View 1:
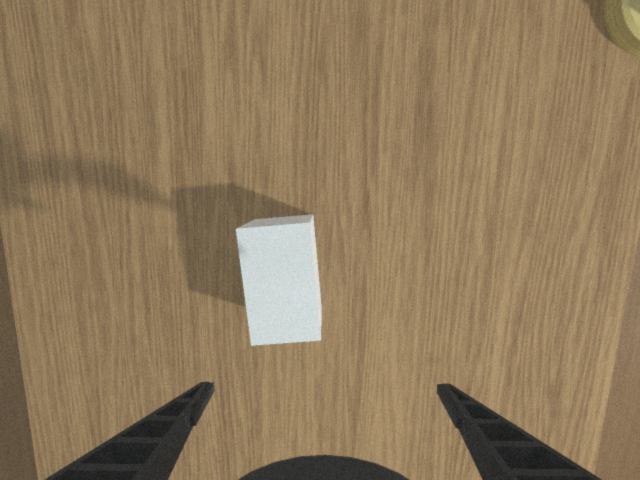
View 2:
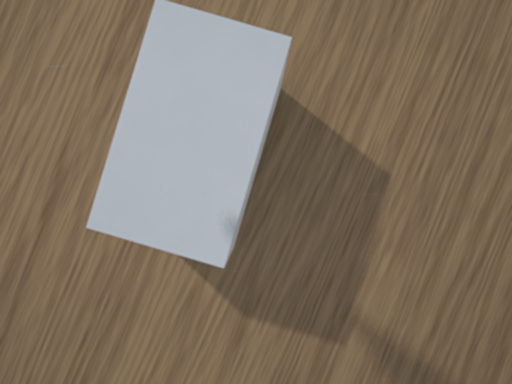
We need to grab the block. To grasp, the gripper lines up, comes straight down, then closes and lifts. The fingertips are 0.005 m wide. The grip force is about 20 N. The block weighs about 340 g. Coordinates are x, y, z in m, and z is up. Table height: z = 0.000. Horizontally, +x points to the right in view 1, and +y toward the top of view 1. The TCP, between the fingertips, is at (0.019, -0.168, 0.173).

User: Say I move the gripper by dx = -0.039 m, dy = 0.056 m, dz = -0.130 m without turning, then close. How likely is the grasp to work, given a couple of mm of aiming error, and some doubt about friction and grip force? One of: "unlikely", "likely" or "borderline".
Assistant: likely

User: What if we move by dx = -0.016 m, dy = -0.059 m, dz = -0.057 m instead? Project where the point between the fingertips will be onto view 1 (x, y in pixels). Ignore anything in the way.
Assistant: (301, 414)

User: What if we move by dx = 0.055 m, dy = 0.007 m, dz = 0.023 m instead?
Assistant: (460, 406)

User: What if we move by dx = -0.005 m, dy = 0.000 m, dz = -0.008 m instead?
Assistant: (314, 377)

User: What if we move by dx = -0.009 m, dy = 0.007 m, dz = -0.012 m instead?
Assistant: (307, 359)

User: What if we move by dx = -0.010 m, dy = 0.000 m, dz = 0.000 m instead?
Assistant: (303, 387)

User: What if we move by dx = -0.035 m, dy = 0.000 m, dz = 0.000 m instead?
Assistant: (252, 386)

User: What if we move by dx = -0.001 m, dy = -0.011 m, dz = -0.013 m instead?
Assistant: (323, 390)
